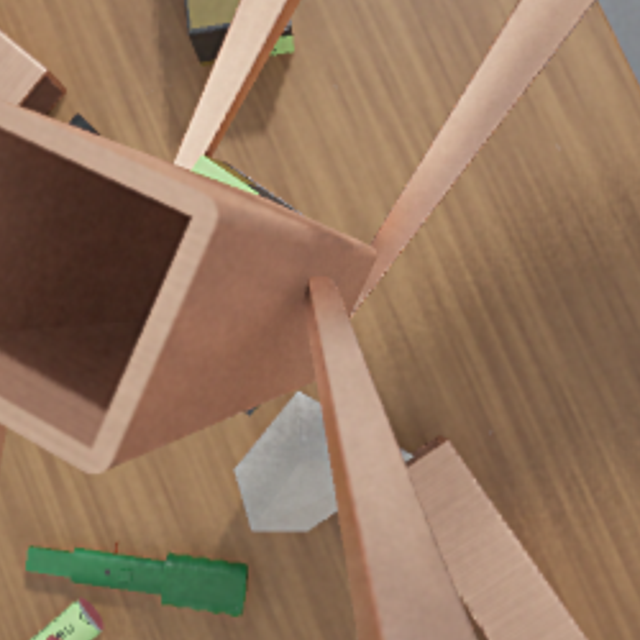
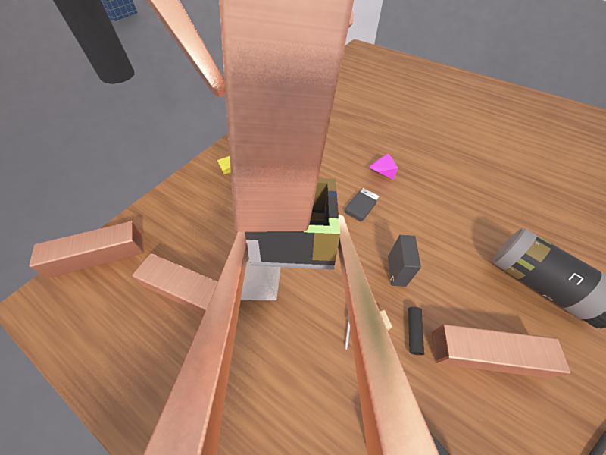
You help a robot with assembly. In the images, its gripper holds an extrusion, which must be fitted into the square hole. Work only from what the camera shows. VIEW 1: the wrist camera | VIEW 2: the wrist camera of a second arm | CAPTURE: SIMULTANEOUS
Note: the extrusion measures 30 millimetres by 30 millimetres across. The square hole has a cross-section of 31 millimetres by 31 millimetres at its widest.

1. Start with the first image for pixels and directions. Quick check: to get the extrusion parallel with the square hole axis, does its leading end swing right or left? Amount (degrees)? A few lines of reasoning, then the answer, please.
Leading end at (282, 287)
50 mm back along its center line: (202, 285)
If it were straight, that would be at (228, 306)
The difference has a component of 26.1 px left
At about 6.36 px/mm, that's 26.1 / 6.36 = 4.1 mm
Its tail end leans asin(4.1 / 50) = 5° that way, so its leading end points right
=> left, 5 degrees

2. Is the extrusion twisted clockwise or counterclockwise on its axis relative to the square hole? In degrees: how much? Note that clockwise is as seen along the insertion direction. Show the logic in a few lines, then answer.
Across its leading end, its midline runs from (252, 353) to (313, 219)
Matched to the square hole, that would run from (241, 346) to (324, 226)
So it's rolled about 10° counterclockwise
=> counterclockwise, 10 degrees

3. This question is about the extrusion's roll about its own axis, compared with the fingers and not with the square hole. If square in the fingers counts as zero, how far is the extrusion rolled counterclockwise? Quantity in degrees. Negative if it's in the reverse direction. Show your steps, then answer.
Across its leading end, its midline runs from (252, 353) to (313, 219)
Square in the fingers, that would run from (282, 360) to (282, 213)
So it's rolled about 25° clockwise
=> -25

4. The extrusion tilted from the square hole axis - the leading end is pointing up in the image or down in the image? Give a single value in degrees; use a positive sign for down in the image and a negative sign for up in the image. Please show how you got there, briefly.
Leading end at (282, 287)
50 mm back along its center line: (202, 285)
If it were straight, that would be at (228, 306)
The difference has a component of 20.2 px up in the image
At about 6.52 px/mm, that's 20.2 / 6.52 = 3.1 mm
Its tail end leans asin(3.1 / 50) = 4° that way, so its leading end points down in the image
=> 4
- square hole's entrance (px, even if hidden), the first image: (225, 285)
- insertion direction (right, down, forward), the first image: [0.25, -0.08, 0.97]
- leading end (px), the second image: (270, 206)
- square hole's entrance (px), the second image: (294, 201)
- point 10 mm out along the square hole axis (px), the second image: (294, 183)
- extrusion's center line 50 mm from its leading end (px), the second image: (277, 85)
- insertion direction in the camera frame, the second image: [-0.02, 0.72, 0.70]
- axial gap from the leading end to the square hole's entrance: 2.0 mm
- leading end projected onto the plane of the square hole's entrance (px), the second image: (270, 210)
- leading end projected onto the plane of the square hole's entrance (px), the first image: (284, 286)
